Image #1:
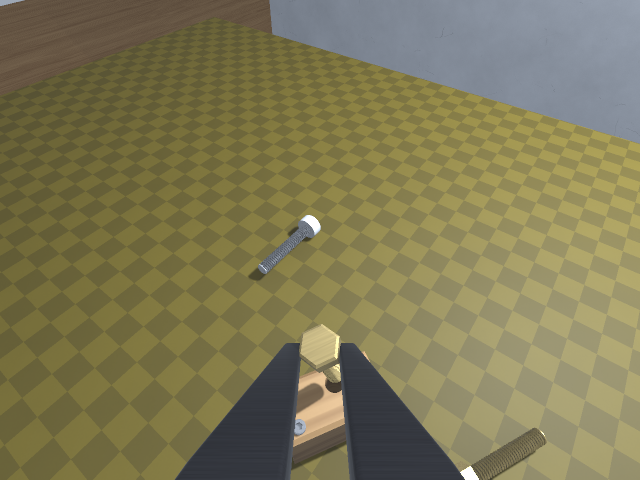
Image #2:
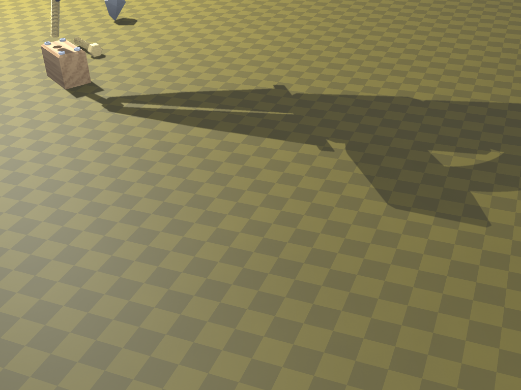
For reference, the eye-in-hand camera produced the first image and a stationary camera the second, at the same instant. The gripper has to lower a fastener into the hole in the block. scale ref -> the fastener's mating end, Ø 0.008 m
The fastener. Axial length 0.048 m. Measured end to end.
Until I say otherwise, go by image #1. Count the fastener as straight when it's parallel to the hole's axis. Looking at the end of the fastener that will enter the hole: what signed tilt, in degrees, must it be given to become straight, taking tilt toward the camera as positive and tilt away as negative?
12.7°
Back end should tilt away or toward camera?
away
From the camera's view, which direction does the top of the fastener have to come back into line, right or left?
Right
